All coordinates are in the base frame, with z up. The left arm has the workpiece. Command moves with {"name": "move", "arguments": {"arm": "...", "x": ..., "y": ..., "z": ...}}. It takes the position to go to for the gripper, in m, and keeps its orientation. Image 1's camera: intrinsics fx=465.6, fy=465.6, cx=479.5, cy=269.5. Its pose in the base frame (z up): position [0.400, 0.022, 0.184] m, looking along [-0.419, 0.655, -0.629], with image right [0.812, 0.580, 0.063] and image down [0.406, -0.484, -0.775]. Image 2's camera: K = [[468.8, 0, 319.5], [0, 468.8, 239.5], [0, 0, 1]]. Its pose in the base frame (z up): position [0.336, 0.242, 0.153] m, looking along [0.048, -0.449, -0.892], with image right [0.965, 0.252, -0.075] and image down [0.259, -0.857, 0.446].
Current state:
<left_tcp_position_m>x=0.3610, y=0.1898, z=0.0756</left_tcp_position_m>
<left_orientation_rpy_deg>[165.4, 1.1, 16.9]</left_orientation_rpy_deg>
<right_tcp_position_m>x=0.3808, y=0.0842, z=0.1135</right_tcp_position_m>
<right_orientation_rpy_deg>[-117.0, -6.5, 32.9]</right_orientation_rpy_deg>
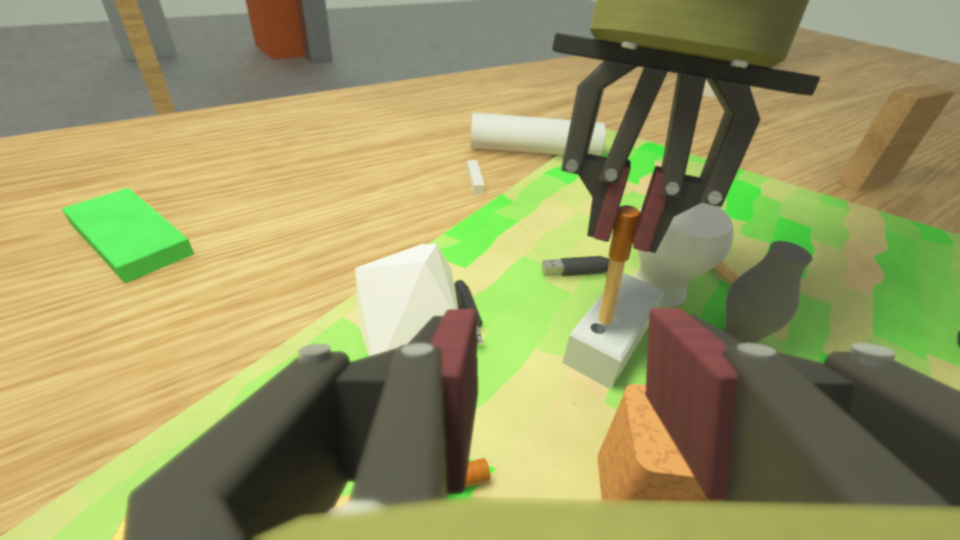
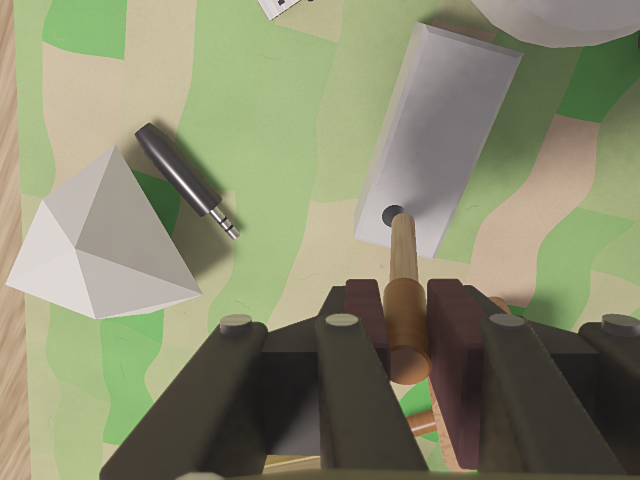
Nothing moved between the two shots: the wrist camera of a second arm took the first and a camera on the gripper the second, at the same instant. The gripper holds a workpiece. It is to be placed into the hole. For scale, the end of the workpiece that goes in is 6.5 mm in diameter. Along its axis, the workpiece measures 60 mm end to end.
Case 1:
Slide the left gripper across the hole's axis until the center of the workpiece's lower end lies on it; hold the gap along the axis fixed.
{"name": "move", "arguments": {"arm": "left", "x": 0.3592, "y": 0.1886, "z": 0.0756}}

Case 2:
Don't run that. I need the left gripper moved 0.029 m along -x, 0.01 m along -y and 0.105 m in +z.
{"name": "move", "arguments": {"arm": "left", "x": 0.3320, "y": 0.1798, "z": 0.1806}}
